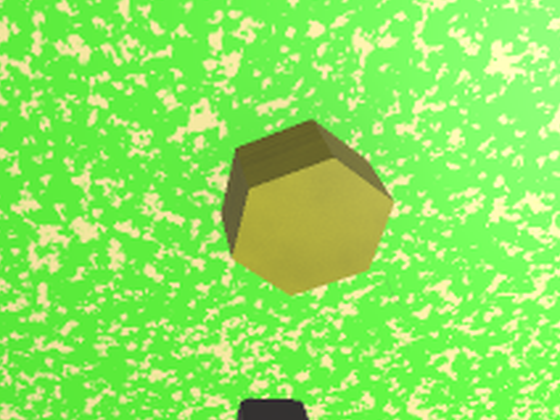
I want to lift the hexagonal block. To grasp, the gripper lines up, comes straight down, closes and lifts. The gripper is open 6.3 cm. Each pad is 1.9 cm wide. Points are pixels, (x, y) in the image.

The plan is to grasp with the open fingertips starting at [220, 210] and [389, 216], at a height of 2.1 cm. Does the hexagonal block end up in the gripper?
Yes.
